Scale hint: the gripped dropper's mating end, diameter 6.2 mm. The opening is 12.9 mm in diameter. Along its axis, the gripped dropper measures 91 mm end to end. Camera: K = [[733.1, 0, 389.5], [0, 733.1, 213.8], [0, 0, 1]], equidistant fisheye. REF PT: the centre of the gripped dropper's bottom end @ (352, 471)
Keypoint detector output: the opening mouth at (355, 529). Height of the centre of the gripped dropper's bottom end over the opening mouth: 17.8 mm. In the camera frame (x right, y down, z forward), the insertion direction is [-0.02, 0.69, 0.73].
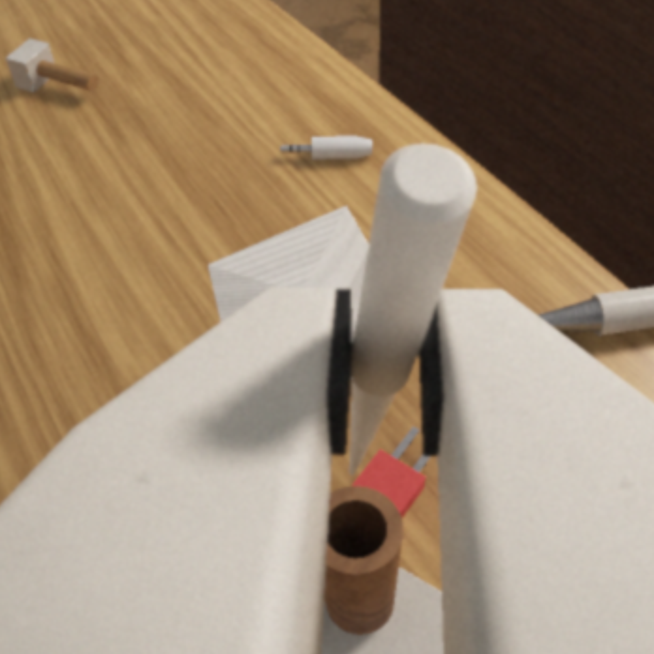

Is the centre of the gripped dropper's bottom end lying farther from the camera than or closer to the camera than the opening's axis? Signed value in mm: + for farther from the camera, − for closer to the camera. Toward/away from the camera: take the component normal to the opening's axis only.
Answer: 5.2

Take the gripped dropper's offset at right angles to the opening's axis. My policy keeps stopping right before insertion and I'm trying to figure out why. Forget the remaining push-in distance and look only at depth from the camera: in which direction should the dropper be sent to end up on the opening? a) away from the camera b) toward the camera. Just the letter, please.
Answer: b

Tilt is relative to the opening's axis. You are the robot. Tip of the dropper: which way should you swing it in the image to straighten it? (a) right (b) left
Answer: a

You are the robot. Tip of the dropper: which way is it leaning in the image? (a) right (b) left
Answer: b

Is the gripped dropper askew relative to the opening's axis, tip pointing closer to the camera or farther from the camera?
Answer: farther

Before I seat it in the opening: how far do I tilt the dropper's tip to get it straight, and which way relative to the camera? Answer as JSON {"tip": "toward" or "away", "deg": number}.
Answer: {"tip": "toward", "deg": 9.7}

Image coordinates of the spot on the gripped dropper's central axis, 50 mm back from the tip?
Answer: (378, 375)

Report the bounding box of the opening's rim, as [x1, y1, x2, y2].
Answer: [323, 500, 387, 558]

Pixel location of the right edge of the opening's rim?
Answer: (387, 527)

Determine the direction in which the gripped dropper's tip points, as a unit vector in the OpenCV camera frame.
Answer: [-0.11, 0.56, 0.82]

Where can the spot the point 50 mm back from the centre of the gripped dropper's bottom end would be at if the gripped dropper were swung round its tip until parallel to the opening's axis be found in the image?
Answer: (344, 316)

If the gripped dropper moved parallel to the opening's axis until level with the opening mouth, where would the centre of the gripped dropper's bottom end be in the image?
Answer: (354, 505)
